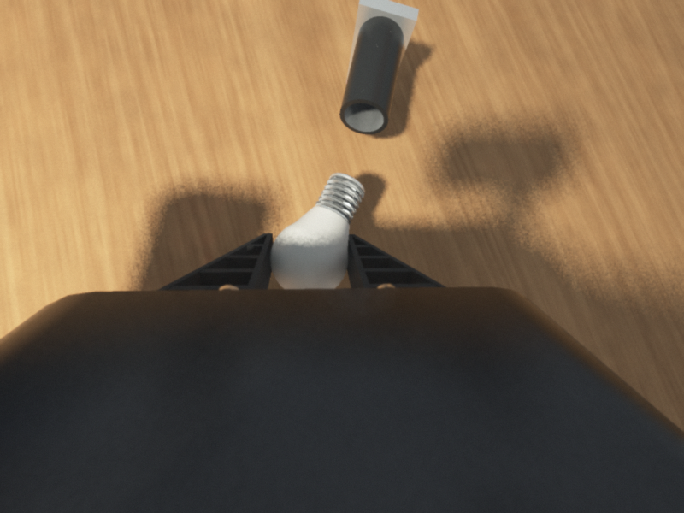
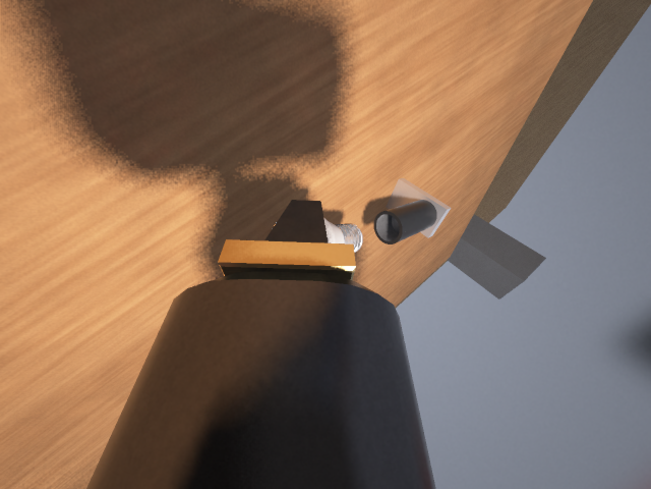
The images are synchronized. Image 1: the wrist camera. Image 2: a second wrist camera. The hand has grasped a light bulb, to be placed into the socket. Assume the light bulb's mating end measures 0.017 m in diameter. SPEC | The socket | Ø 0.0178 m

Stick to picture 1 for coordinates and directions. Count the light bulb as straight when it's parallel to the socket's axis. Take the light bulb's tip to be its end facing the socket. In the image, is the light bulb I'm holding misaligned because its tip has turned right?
Yes
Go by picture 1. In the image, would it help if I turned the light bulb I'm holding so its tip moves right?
No
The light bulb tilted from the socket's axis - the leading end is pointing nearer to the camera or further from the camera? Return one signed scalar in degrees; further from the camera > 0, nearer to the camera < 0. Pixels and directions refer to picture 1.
1.0
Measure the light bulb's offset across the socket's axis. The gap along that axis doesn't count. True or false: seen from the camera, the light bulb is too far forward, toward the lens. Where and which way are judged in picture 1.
False
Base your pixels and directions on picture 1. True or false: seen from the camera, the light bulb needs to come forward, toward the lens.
True
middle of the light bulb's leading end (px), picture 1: (347, 184)
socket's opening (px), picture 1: (363, 118)
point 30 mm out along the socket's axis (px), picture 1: (350, 179)
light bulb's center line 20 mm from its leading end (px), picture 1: (327, 224)
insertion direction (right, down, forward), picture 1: [0.20, -0.96, 0.20]
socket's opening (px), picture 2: (387, 228)
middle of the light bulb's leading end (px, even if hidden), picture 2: (351, 238)
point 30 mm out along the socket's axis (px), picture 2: (354, 240)
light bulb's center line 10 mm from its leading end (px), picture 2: (339, 239)
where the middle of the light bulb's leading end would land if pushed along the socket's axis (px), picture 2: (385, 225)
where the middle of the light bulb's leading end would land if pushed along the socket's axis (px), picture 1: (361, 120)
